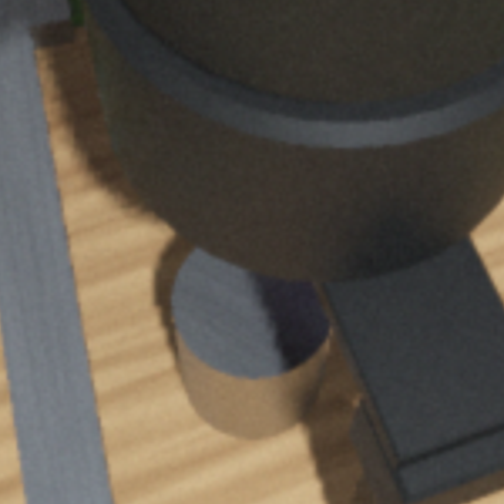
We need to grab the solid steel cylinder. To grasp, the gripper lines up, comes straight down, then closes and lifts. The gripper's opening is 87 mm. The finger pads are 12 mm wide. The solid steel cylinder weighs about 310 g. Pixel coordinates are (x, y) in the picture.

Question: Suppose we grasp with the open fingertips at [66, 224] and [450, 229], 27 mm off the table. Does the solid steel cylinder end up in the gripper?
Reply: No
